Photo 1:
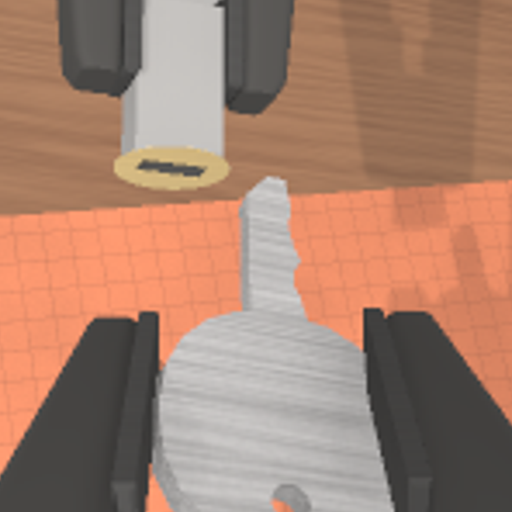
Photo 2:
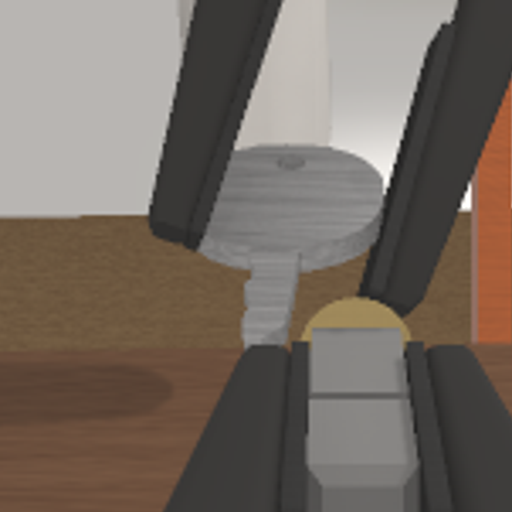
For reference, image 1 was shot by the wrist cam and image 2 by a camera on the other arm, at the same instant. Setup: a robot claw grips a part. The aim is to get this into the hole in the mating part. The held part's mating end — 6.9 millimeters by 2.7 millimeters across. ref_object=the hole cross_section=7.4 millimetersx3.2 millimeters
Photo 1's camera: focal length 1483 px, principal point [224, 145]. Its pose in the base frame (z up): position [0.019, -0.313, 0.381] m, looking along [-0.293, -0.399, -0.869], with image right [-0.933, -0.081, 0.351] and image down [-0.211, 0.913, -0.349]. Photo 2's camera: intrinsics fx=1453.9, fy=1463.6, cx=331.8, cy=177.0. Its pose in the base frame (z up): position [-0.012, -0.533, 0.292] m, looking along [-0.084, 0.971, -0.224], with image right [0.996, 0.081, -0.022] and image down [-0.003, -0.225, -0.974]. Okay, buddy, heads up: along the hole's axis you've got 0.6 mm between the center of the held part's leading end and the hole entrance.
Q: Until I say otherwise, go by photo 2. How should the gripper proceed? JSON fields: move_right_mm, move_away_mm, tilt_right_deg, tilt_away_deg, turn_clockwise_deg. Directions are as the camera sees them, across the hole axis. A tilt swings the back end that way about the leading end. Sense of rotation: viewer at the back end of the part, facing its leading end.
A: {"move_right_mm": 11.8, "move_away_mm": -0.4, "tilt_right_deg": -4, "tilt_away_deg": 17, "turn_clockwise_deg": 0}
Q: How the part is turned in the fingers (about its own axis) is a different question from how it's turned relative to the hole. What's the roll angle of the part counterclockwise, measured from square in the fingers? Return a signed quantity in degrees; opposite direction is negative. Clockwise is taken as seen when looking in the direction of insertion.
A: -20
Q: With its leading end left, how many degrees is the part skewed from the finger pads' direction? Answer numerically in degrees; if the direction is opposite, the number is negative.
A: 0
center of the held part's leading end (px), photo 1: [271, 185]
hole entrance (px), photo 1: [171, 168]
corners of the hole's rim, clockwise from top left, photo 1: [143, 159], [207, 167], [198, 177], [135, 169]
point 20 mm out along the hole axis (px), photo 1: [168, 343]
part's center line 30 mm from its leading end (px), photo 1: [280, 420]
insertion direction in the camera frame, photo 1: [0.00, -0.92, 0.38]
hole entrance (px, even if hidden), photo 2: [356, 352]
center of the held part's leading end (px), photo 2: [252, 348]
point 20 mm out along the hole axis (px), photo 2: [353, 296]
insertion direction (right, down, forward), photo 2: [0.00, 0.23, -0.97]
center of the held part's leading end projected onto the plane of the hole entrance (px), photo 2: [252, 349]
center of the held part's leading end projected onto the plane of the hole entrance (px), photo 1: [271, 180]
